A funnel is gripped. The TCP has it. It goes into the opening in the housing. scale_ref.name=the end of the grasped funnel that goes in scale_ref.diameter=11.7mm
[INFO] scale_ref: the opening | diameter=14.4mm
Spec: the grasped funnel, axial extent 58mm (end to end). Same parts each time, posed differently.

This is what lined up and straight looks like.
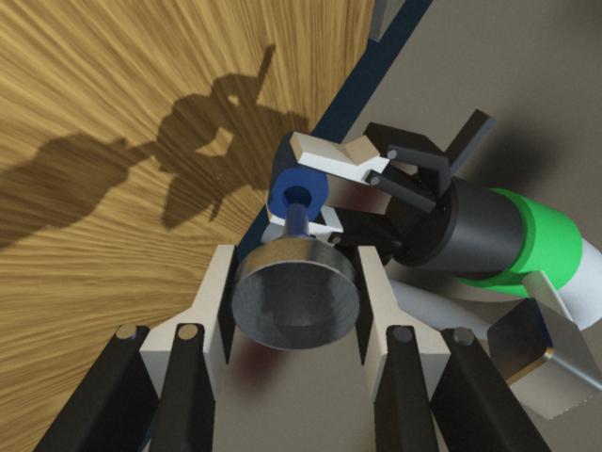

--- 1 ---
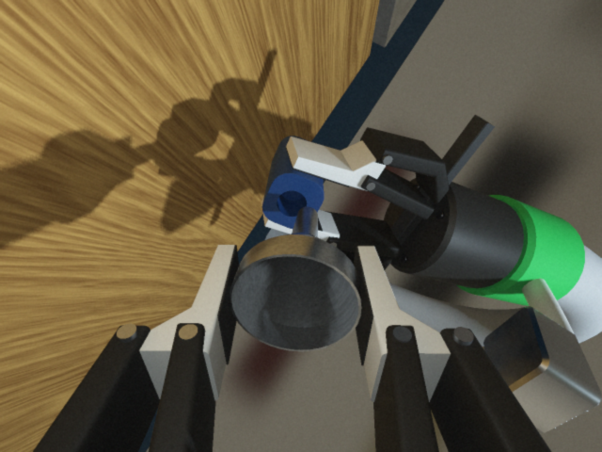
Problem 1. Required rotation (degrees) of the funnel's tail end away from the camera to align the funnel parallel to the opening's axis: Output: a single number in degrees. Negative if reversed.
2
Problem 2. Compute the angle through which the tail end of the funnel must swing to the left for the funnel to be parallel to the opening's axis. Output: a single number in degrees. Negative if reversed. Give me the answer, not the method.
-4
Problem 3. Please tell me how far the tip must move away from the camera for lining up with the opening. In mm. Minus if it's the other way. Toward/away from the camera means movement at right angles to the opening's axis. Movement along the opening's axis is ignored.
-0.2
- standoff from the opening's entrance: 9.7 mm

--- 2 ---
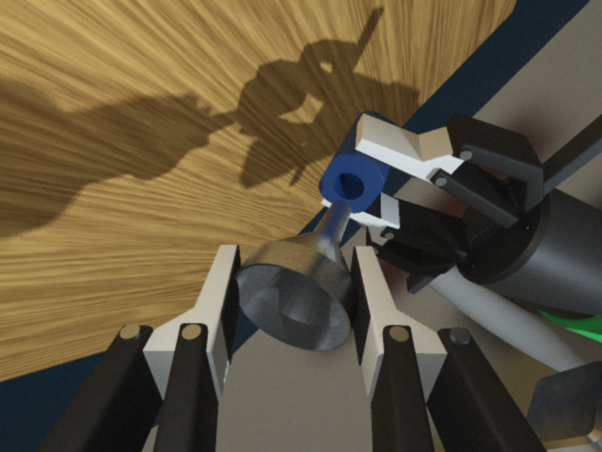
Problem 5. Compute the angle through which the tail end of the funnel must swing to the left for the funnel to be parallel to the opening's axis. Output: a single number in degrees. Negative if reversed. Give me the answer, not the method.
-2
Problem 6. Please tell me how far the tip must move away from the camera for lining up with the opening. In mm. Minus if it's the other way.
-3.6
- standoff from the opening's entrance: 12.2 mm

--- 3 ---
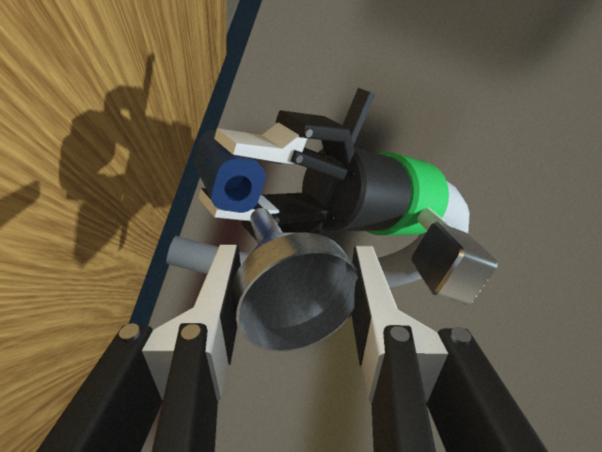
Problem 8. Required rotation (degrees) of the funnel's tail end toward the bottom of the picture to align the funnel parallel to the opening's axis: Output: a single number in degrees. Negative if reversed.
1
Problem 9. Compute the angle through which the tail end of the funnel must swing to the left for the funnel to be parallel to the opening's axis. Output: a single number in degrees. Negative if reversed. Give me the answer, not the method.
-5
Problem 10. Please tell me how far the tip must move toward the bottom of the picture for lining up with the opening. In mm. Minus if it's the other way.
-1.0
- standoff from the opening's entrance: 29.8 mm

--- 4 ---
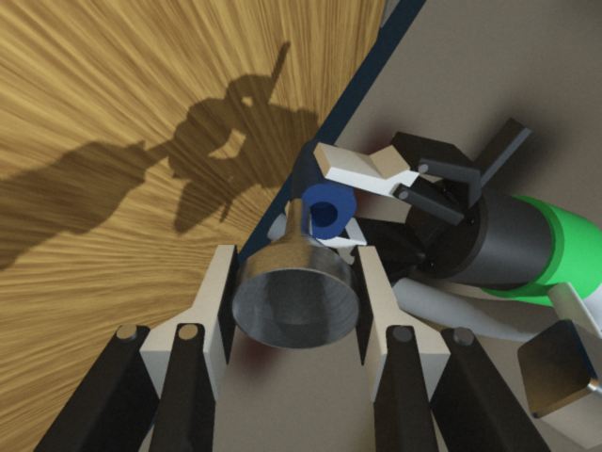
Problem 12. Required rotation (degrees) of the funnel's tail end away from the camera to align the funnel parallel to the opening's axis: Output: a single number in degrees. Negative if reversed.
-2
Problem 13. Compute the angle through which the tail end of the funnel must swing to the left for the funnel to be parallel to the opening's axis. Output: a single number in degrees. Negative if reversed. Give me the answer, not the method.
-2
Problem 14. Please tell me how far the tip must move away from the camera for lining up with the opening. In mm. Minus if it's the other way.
5.6
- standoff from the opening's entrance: 1.1 mm

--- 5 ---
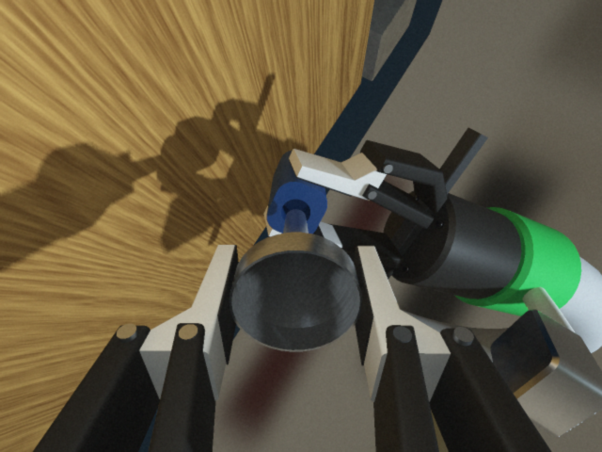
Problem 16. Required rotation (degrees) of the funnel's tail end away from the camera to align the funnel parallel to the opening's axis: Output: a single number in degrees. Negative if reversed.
0
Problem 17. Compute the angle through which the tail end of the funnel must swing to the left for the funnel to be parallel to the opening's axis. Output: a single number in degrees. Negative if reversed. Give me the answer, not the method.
0
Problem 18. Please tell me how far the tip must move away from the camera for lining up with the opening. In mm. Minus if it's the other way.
2.1
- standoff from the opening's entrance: 10.0 mm

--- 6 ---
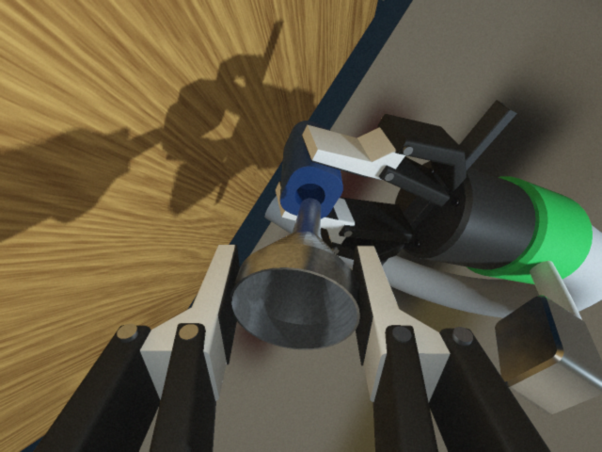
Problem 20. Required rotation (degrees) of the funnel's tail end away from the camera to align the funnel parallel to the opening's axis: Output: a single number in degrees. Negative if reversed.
1
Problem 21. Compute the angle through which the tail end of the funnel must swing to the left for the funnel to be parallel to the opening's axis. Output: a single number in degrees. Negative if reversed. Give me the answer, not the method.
-7
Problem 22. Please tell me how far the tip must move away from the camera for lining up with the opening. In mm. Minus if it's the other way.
1.8
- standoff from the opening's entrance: 10.9 mm

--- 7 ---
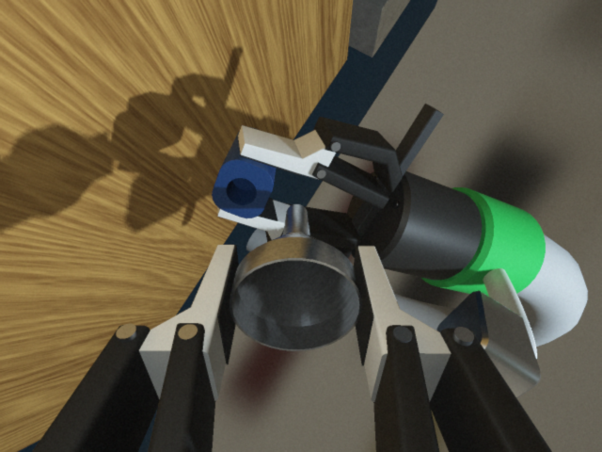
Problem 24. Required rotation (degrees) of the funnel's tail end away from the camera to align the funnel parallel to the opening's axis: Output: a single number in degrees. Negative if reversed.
-1
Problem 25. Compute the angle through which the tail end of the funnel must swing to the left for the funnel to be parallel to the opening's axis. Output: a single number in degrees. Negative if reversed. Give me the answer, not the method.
0
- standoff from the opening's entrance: 11.7 mm
